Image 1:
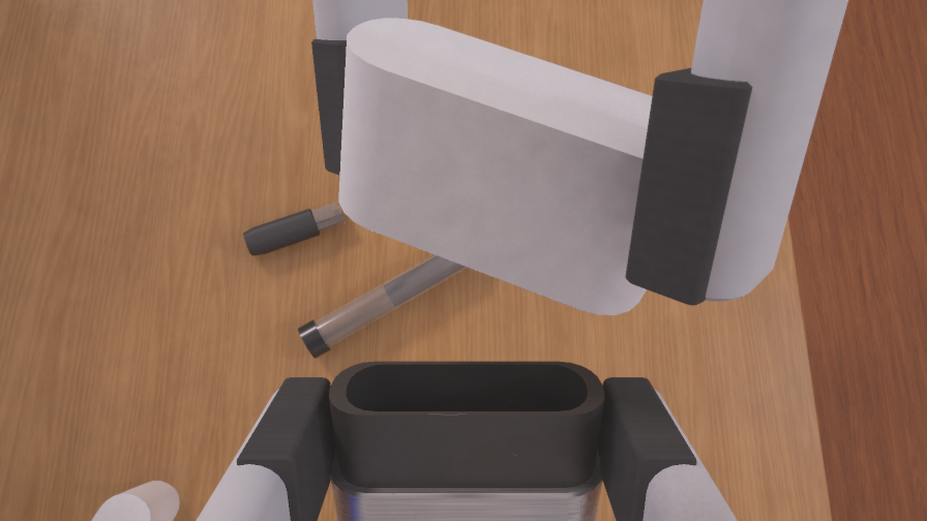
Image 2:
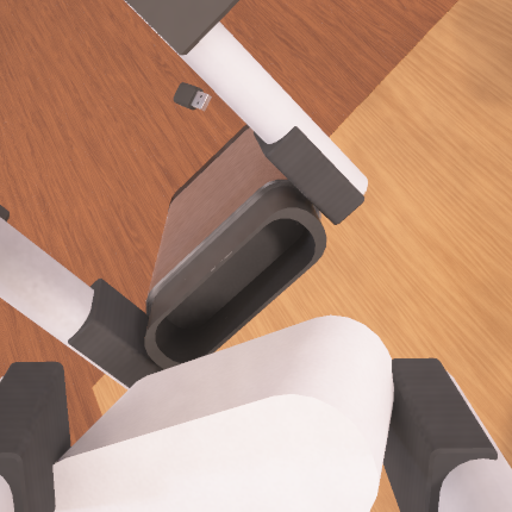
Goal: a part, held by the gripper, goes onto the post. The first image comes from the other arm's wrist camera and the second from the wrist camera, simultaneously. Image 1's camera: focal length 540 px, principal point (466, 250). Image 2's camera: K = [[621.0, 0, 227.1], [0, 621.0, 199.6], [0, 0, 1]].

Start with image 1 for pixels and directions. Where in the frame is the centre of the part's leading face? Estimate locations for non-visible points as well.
(489, 234)
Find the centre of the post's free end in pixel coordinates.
(466, 386)
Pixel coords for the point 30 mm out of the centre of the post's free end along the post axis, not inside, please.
(466, 255)
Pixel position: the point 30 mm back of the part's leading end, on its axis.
(531, 95)
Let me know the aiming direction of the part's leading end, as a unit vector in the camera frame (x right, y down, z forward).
[-0.20, 0.72, 0.66]
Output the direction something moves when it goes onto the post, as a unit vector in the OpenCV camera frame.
[0.00, 0.91, 0.42]
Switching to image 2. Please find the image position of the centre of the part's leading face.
(249, 396)
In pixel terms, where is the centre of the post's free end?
(233, 293)
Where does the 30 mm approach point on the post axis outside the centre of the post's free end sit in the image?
(237, 356)
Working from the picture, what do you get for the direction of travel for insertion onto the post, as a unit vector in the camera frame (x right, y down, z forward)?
[-0.02, -0.29, 0.96]
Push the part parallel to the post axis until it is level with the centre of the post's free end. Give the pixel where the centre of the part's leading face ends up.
(243, 326)
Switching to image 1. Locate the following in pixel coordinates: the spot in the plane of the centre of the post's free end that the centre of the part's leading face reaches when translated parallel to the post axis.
(487, 361)
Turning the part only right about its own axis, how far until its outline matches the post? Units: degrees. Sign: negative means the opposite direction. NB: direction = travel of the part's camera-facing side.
+16.6
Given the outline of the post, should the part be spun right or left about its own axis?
right
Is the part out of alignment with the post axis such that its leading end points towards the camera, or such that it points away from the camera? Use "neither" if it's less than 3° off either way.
away
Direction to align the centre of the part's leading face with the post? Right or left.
left
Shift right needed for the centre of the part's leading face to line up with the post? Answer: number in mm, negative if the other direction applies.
-4
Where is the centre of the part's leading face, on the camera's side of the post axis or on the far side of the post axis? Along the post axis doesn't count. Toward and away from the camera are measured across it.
far side
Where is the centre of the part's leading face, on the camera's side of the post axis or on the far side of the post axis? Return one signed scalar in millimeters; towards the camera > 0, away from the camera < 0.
-8
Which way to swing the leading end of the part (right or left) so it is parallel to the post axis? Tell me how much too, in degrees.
right, 11.7°
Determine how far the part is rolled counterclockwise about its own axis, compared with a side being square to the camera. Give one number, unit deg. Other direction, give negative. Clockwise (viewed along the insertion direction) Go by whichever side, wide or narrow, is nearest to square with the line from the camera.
-5.7
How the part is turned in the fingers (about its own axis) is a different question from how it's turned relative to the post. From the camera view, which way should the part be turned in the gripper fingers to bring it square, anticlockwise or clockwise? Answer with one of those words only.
clockwise
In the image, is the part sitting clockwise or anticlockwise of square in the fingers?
anticlockwise
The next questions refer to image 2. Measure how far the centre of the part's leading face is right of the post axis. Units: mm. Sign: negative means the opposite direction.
+2
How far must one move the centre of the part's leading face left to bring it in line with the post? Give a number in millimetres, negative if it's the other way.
+2
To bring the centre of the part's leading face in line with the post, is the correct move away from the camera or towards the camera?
towards
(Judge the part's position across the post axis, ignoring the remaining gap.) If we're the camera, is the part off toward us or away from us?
away from us
